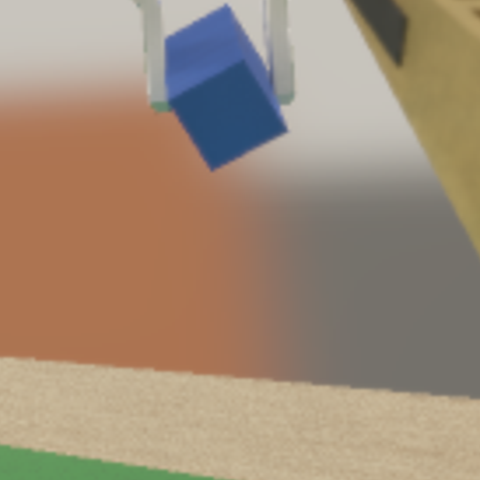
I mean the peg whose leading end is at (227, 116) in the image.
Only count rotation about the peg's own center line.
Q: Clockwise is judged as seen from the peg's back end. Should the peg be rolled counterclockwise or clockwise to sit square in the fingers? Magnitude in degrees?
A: Counterclockwise, 26 degrees
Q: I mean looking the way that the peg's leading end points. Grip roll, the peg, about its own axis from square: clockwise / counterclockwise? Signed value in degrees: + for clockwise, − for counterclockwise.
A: 26
